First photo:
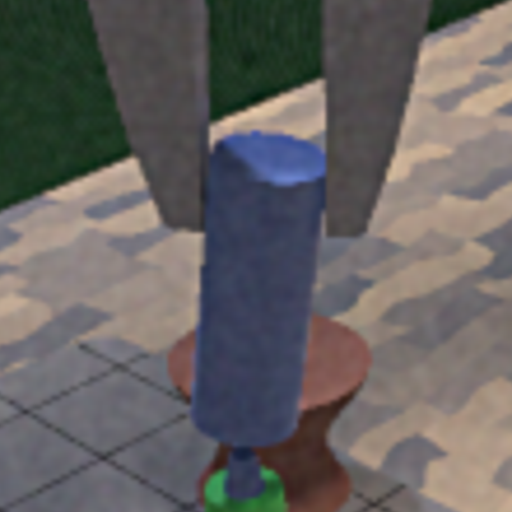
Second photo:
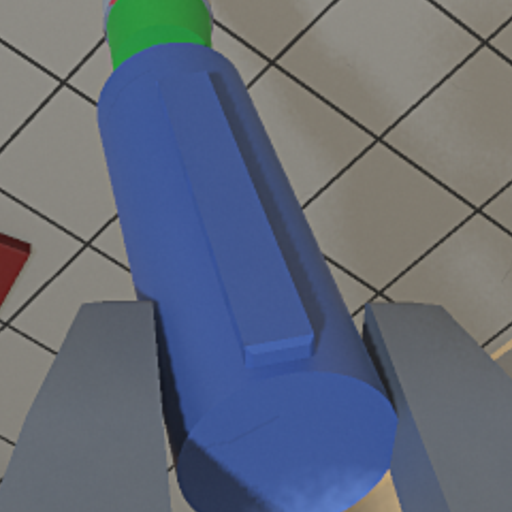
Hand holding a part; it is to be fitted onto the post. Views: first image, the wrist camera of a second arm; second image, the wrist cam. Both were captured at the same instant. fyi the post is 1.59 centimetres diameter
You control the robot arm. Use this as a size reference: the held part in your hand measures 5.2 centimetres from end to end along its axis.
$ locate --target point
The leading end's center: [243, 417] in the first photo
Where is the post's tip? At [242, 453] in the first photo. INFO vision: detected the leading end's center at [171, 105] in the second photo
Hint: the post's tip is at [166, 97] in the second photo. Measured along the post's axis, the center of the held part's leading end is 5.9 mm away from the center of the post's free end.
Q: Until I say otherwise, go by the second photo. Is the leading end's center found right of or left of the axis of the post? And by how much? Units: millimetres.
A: Right, 0.5 mm
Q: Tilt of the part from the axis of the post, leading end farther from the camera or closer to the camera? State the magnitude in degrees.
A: Closer, 1°
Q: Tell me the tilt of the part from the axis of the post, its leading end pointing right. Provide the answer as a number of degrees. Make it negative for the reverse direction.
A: -7
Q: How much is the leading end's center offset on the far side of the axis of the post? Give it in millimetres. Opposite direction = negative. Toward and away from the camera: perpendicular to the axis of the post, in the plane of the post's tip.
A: -2.8
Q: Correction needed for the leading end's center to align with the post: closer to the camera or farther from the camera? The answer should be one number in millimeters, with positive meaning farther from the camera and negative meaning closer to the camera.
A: 2.8
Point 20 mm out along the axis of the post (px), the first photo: [237, 358]
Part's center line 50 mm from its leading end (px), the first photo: [269, 165]
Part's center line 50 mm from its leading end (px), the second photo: [284, 440]
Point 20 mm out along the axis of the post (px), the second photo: [177, 194]
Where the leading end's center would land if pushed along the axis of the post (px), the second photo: [168, 80]
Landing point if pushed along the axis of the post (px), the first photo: [245, 444]
